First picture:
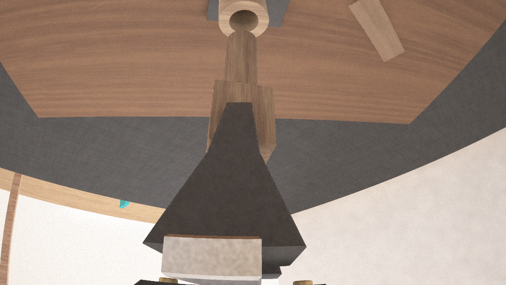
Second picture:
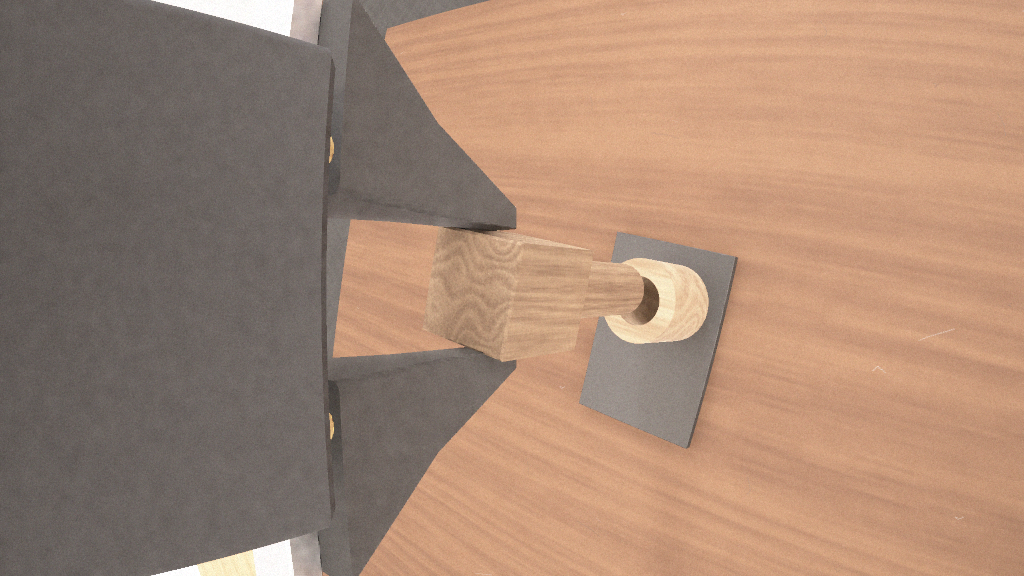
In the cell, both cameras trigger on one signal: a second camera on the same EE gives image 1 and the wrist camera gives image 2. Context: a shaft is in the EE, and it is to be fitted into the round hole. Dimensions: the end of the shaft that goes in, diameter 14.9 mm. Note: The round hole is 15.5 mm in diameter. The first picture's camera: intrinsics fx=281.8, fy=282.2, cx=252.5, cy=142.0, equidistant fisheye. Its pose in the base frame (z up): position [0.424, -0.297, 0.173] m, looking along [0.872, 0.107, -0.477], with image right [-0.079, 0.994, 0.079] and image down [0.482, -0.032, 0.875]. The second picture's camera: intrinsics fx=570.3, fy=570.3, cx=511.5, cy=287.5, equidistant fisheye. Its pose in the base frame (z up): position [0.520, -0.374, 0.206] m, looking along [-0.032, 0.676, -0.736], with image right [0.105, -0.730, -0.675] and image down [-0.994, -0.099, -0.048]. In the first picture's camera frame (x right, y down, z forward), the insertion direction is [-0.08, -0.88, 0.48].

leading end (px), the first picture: (242, 41)
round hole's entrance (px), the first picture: (243, 21)
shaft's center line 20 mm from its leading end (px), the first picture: (240, 68)
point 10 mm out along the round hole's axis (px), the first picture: (245, 33)
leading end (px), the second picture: (621, 289)
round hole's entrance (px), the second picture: (637, 300)
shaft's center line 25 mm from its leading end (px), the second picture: (576, 289)
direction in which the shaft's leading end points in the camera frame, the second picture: [0.62, 0.00, 0.79]
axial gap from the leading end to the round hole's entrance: 13 mm
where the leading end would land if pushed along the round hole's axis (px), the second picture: (642, 291)
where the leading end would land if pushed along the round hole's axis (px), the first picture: (240, 26)

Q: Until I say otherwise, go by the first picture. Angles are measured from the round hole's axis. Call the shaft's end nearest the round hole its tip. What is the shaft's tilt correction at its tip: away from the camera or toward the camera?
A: The tip needs 3° toward the camera.

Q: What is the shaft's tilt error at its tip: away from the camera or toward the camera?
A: The tip is off by 3° away from the camera.

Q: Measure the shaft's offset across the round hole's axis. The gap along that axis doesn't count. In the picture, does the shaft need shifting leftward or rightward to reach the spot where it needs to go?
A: It needs shifting rightward.

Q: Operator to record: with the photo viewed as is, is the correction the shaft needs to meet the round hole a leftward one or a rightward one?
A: Rightward

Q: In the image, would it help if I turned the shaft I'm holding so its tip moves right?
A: No

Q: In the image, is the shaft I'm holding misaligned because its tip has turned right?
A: Yes

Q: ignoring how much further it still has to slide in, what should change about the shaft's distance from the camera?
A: make it closer

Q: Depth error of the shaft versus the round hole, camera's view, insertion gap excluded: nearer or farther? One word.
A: farther

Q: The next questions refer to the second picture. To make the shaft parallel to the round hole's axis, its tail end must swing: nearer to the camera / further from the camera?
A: further

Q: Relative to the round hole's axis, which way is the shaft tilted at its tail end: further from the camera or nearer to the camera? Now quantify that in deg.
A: 5 deg nearer

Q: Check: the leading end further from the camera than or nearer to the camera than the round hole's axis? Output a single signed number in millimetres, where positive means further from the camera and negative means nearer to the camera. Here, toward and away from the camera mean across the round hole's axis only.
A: -2

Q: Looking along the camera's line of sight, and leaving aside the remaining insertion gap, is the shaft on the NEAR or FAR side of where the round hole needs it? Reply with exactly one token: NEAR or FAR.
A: NEAR
